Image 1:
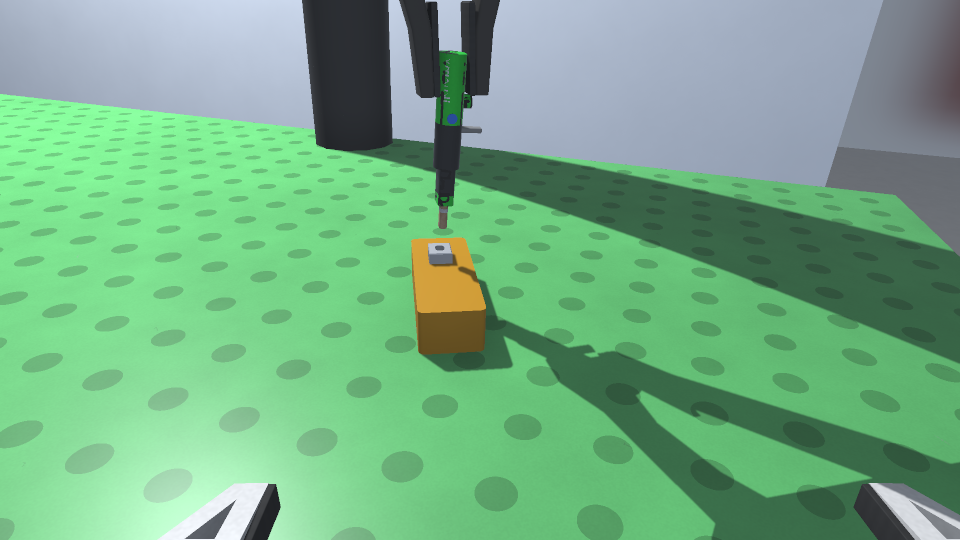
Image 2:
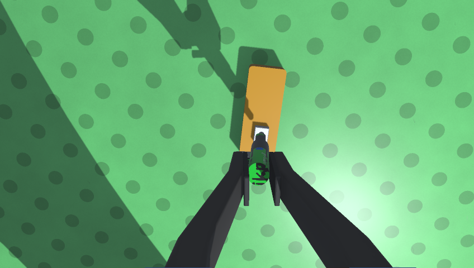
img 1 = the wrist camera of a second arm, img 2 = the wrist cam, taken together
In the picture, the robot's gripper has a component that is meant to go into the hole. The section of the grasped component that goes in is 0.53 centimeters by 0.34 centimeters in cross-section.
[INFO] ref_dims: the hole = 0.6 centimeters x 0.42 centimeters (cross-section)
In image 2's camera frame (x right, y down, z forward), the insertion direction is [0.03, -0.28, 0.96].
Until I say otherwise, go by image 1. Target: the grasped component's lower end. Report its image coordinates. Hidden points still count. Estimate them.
(442, 226)
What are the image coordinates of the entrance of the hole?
(439, 247)
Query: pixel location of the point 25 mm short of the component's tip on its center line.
(445, 171)
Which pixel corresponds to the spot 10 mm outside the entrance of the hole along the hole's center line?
(439, 227)
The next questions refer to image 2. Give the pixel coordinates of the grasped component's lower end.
(260, 136)
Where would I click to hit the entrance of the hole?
(261, 135)
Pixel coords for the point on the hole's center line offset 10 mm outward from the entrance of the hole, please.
(261, 139)
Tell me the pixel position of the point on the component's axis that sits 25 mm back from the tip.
(260, 147)
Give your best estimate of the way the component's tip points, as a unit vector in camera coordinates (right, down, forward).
[0.08, -0.25, 0.97]
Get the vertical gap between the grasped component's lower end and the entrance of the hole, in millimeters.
11.1
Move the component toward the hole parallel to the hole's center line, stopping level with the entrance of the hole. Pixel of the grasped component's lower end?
(260, 132)
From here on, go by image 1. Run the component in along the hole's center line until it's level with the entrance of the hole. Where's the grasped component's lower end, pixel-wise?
(442, 250)
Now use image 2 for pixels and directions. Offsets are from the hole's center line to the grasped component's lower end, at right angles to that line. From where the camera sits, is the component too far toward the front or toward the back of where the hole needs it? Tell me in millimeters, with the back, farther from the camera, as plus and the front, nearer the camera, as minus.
-2.5 mm
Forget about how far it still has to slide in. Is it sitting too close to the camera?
Yes
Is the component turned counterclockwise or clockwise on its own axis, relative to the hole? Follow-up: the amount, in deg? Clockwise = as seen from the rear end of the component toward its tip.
Can't tell exactly from this view: probably between 22° clockwise and 12° counterclockwise. A closer look or another angle would help.
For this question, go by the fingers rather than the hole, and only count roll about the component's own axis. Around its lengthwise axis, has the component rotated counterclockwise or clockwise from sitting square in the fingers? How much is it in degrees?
Hard to tell from this view: somewhere between 27° clockwise and 7° counterclockwise. I'd look again from closer, or from another side.
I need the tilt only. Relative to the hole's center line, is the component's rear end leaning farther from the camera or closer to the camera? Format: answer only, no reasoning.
closer
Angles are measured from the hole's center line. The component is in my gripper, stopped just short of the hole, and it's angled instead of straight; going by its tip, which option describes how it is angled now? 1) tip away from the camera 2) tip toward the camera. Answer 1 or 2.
1
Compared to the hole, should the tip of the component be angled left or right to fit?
Left.
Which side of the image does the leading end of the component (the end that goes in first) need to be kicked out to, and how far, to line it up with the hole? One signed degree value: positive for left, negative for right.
3°
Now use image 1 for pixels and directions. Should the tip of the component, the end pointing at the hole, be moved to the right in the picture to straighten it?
Yes
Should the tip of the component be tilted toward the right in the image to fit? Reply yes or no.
yes
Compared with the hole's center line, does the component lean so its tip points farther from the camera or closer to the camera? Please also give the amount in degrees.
1° farther
